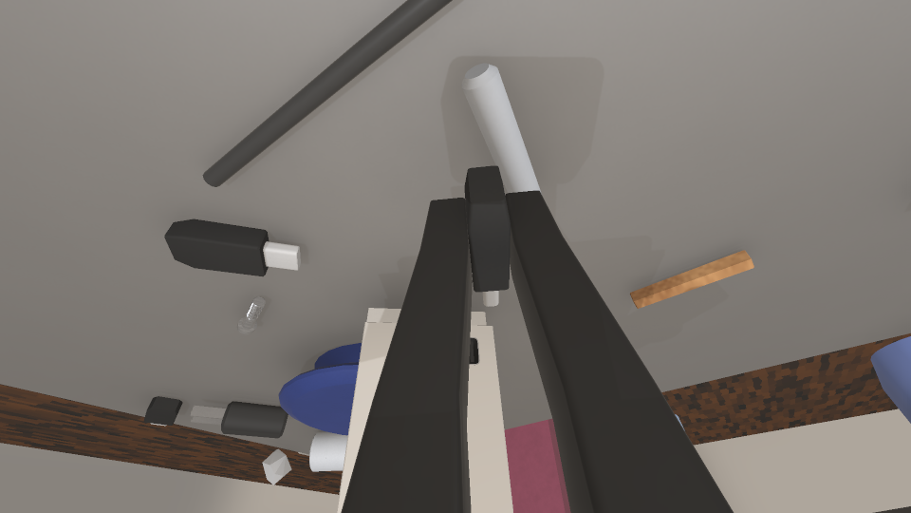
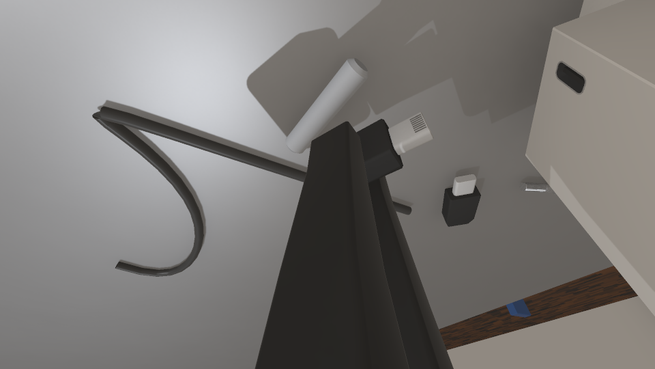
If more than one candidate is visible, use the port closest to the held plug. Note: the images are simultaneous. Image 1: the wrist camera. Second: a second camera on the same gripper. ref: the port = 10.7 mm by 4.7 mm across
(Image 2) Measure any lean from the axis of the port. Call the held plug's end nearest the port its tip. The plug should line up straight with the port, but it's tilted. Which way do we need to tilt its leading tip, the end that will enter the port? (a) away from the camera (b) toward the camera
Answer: a
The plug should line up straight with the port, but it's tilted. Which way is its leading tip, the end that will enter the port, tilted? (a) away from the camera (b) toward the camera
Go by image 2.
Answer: b
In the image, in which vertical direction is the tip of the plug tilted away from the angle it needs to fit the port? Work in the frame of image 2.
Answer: Up
